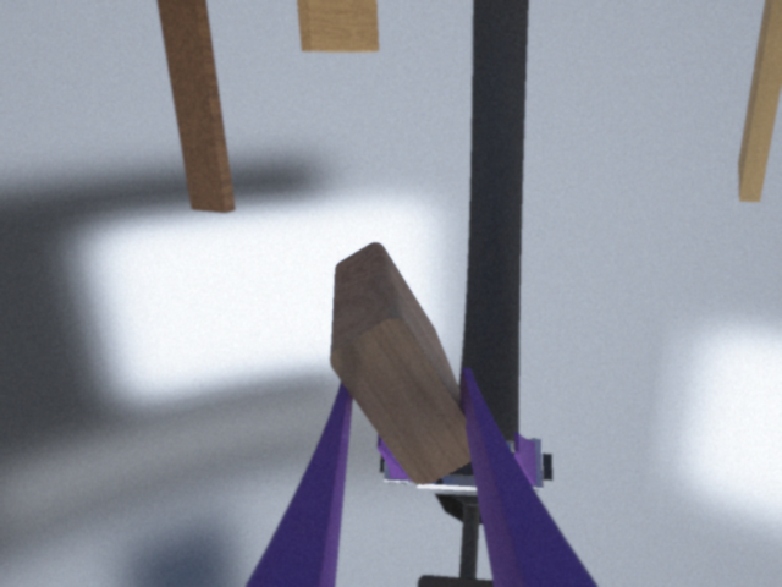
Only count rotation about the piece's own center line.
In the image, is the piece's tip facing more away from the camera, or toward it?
Away

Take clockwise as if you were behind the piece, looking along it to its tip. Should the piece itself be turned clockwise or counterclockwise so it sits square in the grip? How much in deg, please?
31 degrees clockwise
